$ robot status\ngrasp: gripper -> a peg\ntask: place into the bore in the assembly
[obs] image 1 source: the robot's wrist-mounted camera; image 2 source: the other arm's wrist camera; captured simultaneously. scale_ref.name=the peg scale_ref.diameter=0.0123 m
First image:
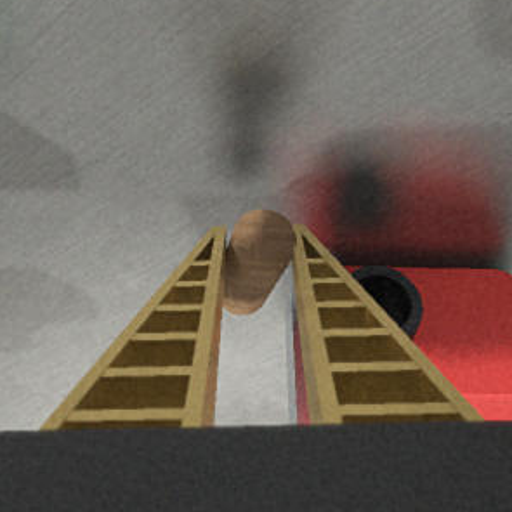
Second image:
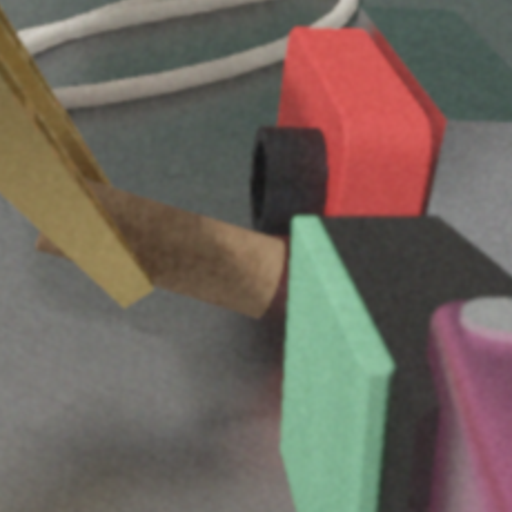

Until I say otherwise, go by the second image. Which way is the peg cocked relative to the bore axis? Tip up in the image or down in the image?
Down
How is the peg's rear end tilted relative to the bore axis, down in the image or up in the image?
Up
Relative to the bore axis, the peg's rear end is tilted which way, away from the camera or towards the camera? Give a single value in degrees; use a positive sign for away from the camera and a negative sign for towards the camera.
-3
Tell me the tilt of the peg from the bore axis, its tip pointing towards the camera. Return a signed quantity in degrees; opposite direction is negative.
-3
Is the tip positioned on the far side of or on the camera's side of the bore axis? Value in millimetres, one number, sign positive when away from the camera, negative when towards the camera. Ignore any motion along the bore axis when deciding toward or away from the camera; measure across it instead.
-28.1
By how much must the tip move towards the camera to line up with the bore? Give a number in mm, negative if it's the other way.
-28.1
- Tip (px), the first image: (241, 287)
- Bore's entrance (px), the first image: (381, 302)
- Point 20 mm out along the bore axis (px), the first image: (396, 254)
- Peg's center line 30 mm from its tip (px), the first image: (260, 248)
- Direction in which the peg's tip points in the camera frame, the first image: [-0.14, 0.50, 0.86]
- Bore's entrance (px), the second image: (258, 180)
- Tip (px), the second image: (268, 279)
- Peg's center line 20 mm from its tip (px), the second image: (143, 240)
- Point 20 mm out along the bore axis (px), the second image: (145, 178)
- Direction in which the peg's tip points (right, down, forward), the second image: [0.95, 0.29, 0.11]
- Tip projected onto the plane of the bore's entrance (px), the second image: (288, 279)
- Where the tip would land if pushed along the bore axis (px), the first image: (241, 294)
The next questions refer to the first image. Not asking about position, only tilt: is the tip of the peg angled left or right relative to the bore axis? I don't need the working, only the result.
Left
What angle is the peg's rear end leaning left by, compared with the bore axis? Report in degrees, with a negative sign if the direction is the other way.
-8
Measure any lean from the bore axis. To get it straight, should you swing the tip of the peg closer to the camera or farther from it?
closer
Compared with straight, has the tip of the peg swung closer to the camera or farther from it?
farther
